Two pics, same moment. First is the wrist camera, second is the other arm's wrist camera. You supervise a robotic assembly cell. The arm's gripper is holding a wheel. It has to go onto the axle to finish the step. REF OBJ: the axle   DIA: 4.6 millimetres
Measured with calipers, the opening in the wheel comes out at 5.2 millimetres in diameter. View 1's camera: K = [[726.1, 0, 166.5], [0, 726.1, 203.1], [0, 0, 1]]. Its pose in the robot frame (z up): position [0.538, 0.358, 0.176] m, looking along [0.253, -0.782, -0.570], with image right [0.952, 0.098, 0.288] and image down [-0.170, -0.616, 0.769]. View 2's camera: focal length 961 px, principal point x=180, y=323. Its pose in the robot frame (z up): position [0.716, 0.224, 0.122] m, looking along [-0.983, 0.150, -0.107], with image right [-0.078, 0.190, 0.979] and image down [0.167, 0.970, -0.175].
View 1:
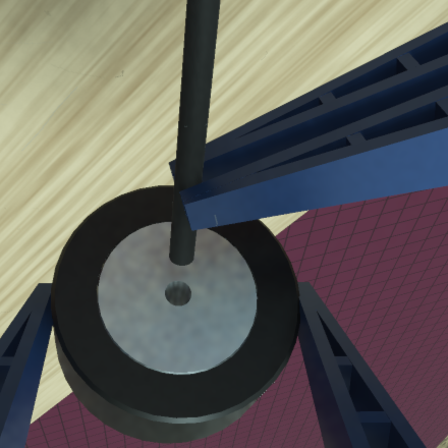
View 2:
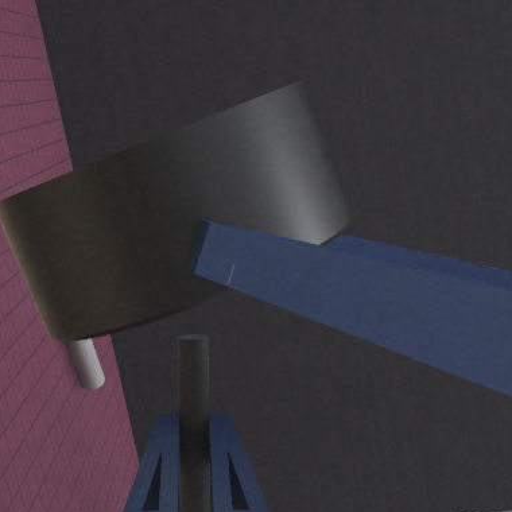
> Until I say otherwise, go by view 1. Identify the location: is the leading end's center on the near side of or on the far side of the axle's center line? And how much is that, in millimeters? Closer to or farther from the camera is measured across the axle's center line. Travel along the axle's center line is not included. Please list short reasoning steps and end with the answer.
View 1: leading end at x=178, y=293, axle at x=181, y=256
View 2: leading end at x=199, y=277, axle at x=193, y=337
Let g be the gap along the axis, d the offset away from view 1's camera, and s the offset to the right in view 1
s ≈ 0.0 mm
In view 1 it looks 7.1 mm out along the axis: 0.69 g - 0.72 d = 7.1
In view 2 it looks 8.9 mm out along the axis: 0.98 g - 0.06 d - 0.17 s = 8.9
Solving: g = 9.0 mm, d = -1.2 mm
Answer: near side, 1.2 mm
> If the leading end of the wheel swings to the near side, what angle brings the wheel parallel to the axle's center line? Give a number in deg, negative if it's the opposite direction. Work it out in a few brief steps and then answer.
Leading end at x=178, y=293
20 mm back along its center line: x=167, y=326
If it were straight, that would be at x=172, y=356
The difference has a component of 25.8 px to the far side
At about 3.81 px/mm, that's 25.8 / 3.81 = 6.8 mm
Its back end leans asin(6.8 / 20) = 20° that way, so its leading end points to the near side
Answer: -20
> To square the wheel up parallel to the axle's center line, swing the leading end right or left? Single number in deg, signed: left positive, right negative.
5
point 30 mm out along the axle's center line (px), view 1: x=173, y=354
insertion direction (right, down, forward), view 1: [0.05, -0.74, -0.67]
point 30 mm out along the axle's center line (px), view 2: x=190, y=135
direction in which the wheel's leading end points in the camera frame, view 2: [0.36, 0.91, 0.18]
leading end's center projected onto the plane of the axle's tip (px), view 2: x=200, y=336
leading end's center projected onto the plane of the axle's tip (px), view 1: x=180, y=261
